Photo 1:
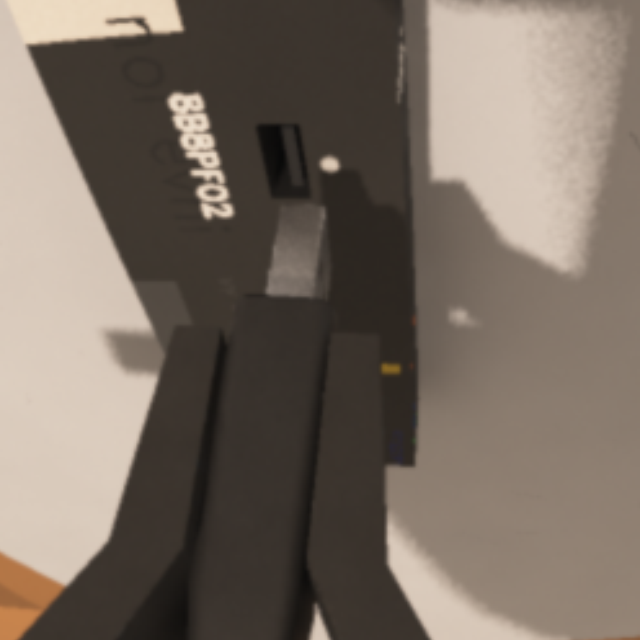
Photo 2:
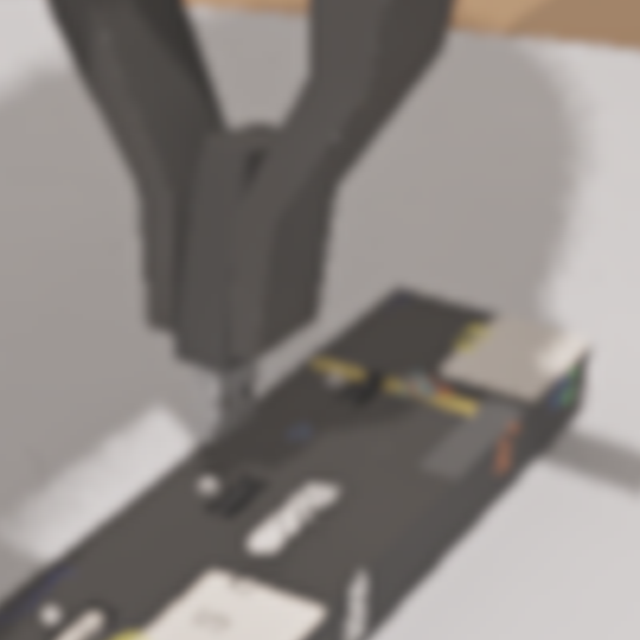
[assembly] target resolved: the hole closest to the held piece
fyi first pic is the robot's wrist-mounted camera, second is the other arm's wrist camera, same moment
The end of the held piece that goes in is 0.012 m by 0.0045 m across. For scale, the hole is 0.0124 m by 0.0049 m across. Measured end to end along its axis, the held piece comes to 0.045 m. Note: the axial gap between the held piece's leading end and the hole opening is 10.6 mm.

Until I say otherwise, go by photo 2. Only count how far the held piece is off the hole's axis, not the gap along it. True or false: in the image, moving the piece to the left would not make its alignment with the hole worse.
False
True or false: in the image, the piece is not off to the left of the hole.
False
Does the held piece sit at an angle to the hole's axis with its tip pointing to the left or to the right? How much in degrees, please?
4.7° left
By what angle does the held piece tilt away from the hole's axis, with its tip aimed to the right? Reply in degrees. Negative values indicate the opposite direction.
-4.7
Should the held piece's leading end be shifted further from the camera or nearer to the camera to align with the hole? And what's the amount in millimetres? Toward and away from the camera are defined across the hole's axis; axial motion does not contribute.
2.1 mm nearer
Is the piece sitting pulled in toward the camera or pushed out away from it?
Pushed out away from the camera, 2.1 mm.
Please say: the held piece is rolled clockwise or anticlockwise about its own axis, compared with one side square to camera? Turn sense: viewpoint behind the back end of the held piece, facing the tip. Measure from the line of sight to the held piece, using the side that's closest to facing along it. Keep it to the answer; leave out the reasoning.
Clockwise
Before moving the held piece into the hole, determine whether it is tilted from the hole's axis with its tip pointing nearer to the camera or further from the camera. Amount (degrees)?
4.7° nearer
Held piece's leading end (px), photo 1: (307, 235)
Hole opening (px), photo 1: (284, 163)
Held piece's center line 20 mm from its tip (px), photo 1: (282, 410)
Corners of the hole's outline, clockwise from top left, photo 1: (254, 124), (299, 123), (312, 199), (271, 199)
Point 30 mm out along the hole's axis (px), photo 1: (247, 391)
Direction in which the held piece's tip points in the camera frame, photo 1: [0.11, -0.90, 0.42]
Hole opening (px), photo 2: (238, 496)
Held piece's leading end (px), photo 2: (219, 426)
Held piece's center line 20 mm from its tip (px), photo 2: (234, 301)
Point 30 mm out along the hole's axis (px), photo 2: (244, 316)
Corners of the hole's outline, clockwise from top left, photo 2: (202, 509), (244, 473), (272, 483), (231, 519)
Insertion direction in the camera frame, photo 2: [-0.02, 0.83, 0.55]
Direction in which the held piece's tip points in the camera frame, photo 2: [-0.10, 0.87, 0.48]
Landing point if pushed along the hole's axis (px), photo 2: (217, 488)
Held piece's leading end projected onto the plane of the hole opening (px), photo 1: (317, 164)
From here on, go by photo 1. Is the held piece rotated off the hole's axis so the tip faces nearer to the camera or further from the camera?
Nearer
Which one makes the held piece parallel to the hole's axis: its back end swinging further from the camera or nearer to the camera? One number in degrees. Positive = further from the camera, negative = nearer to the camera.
-6.6
